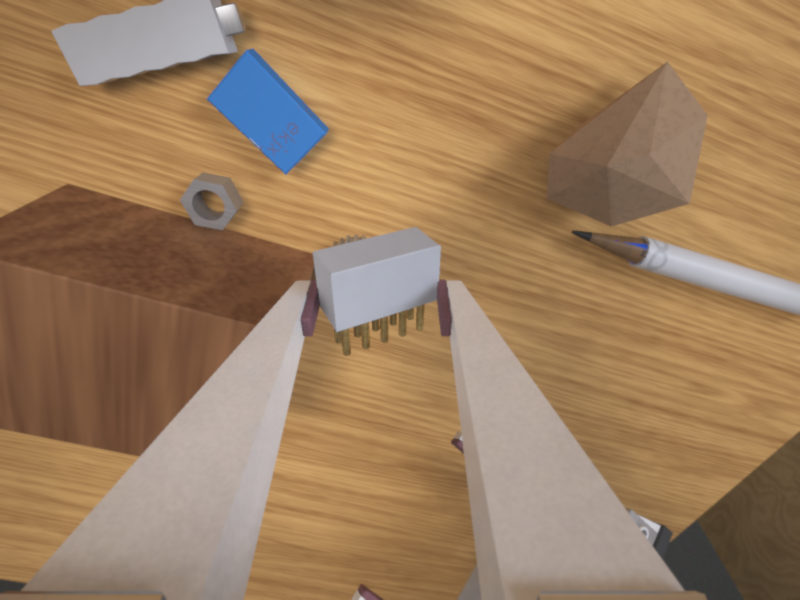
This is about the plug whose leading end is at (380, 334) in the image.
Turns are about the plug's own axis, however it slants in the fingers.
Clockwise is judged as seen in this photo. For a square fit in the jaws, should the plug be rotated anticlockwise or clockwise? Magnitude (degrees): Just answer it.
28° clockwise
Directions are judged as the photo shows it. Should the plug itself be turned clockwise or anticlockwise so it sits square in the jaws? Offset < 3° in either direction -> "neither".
Clockwise
